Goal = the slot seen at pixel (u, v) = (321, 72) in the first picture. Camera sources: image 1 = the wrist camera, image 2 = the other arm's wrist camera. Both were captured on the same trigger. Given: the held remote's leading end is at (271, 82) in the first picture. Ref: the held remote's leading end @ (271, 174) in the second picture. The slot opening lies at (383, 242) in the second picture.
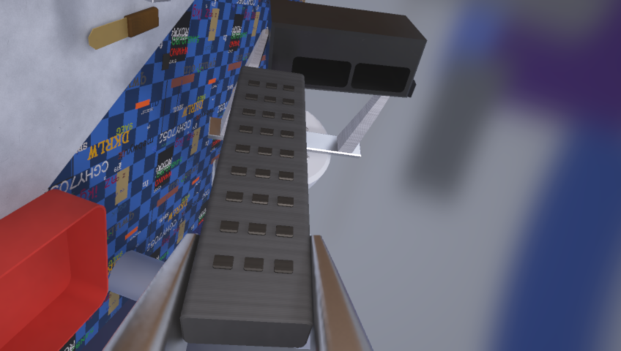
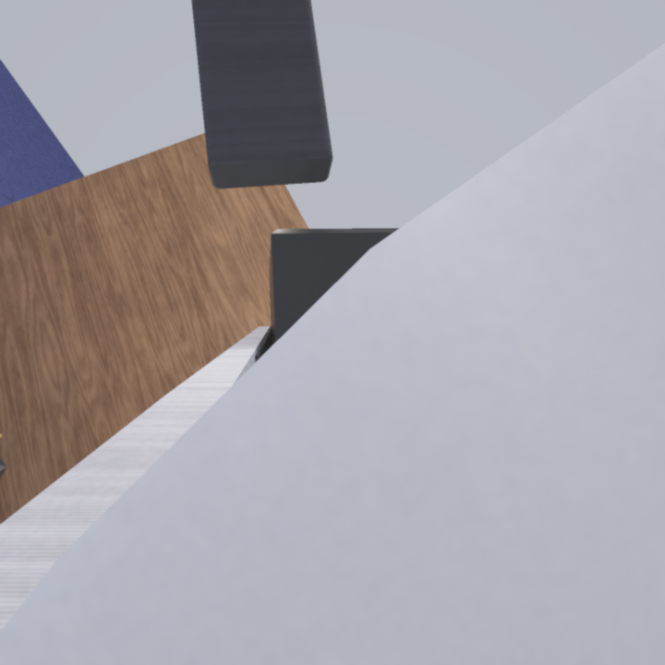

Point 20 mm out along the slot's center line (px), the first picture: (325, 90)
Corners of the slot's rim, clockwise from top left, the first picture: (293, 56), (352, 62), (346, 87), (290, 82)
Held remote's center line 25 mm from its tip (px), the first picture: (269, 109)
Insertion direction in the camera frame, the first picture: [-0.10, -0.66, 0.75]
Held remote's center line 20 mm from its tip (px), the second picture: (263, 104)
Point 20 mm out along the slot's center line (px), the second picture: (377, 171)
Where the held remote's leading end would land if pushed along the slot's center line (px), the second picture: (275, 245)
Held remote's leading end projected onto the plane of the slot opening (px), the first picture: (270, 65)
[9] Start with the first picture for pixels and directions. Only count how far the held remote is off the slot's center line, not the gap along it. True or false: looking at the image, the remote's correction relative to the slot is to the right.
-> True
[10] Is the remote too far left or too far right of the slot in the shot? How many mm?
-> Left, 26.5 mm
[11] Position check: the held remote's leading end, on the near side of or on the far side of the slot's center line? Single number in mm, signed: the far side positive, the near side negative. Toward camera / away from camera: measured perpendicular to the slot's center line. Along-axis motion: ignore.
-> -9.0
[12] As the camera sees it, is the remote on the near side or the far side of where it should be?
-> the near side
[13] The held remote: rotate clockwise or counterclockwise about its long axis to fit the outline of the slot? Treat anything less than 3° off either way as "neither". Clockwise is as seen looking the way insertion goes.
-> neither
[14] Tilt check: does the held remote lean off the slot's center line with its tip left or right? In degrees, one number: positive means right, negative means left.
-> 4
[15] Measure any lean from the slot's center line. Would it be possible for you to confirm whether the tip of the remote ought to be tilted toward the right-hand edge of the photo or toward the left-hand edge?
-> It ought to be tilted toward the left-hand edge.
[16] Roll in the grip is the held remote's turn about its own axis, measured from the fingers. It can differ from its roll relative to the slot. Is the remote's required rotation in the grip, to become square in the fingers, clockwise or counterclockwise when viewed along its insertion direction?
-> Counterclockwise
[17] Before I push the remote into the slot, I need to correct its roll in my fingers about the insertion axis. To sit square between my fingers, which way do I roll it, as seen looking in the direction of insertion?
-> Counterclockwise
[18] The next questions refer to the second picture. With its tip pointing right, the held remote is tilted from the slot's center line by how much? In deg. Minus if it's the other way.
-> 4
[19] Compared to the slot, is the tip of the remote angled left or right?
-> Right.
